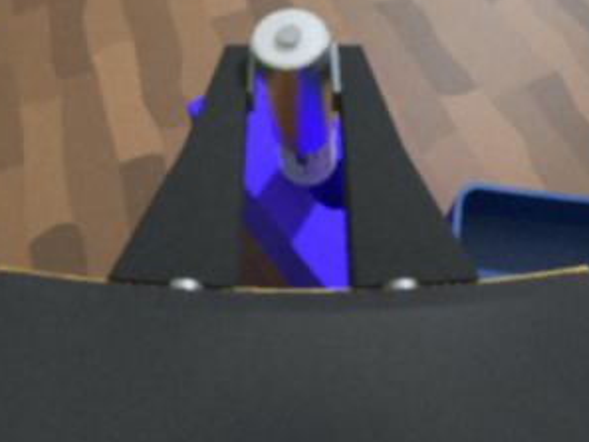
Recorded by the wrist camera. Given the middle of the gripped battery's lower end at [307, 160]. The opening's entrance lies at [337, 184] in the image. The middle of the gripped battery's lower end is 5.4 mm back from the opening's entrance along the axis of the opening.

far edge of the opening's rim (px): [339, 159]
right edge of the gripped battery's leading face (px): [335, 162]
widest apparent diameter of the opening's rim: 57 px
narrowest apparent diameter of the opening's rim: 49 px
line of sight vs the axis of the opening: 28.7°
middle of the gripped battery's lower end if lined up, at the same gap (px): [338, 176]
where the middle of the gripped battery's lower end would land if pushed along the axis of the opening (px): [307, 168]
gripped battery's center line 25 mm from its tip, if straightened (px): [309, 117]

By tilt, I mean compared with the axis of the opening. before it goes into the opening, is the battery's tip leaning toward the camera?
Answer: no

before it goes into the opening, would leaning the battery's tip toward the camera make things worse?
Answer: no

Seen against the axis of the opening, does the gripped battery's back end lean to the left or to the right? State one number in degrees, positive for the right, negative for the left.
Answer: -4.5

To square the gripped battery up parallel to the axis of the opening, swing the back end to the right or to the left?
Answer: right

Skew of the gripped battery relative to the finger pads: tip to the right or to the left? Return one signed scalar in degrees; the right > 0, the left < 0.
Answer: 5.0

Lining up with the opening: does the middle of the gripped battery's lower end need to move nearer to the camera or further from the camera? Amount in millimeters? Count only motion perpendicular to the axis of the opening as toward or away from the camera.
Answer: 5.0 mm nearer

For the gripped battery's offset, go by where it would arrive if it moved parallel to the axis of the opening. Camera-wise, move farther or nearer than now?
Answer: Nearer
